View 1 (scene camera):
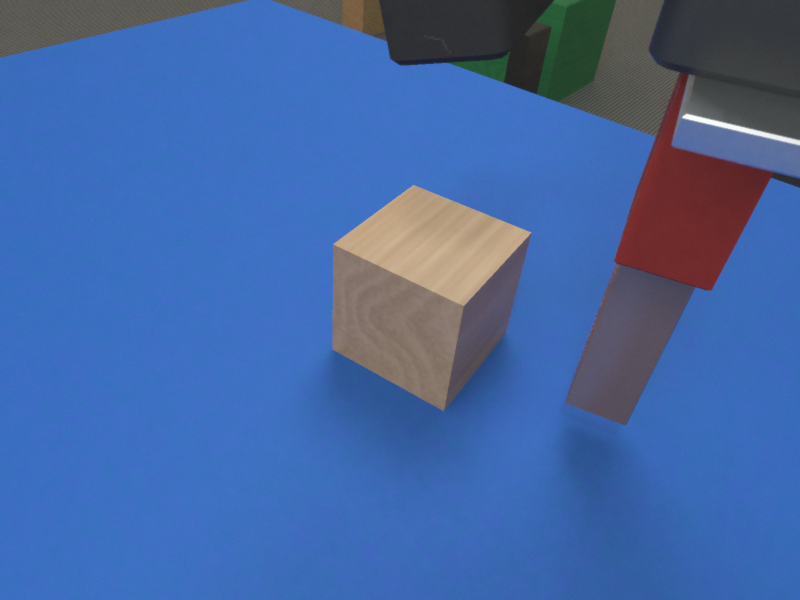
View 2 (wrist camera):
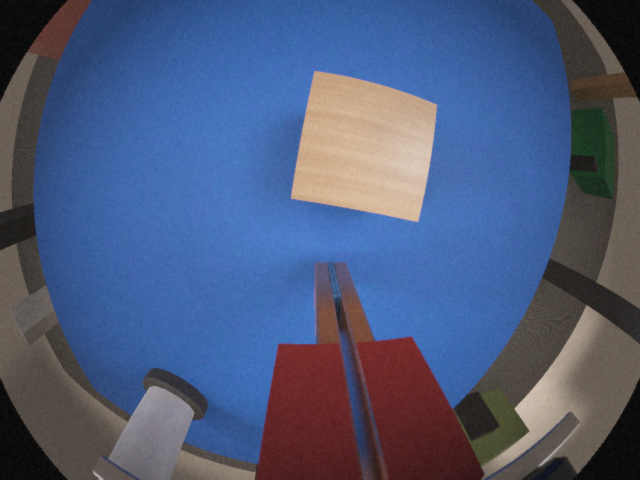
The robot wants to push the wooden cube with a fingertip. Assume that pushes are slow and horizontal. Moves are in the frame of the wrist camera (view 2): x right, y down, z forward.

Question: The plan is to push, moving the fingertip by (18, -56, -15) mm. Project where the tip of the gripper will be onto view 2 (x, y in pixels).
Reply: (363, 178)

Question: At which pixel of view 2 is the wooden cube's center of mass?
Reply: (357, 152)

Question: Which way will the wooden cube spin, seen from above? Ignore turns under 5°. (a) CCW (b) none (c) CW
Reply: a

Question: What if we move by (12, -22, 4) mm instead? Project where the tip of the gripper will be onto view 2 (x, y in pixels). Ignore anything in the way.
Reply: (349, 241)

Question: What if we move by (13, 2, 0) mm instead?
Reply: (351, 281)

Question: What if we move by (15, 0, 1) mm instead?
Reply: (354, 277)
